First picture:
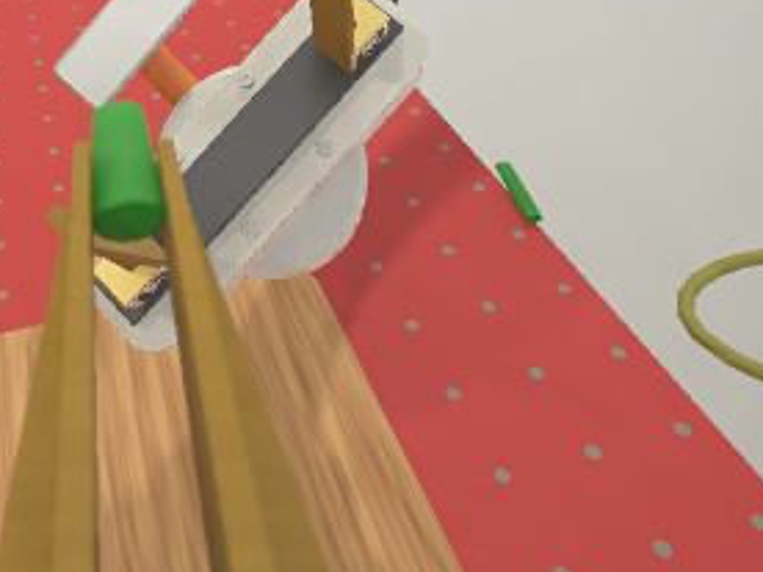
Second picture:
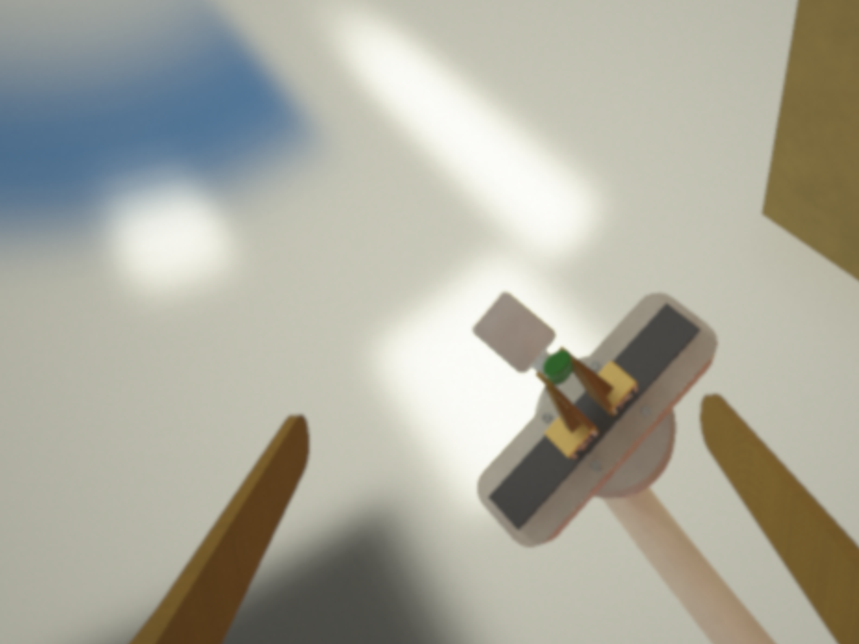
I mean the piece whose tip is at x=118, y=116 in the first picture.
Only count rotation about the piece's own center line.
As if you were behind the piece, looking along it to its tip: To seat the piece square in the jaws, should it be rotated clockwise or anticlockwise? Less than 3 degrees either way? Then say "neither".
clockwise
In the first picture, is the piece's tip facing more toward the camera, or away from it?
away
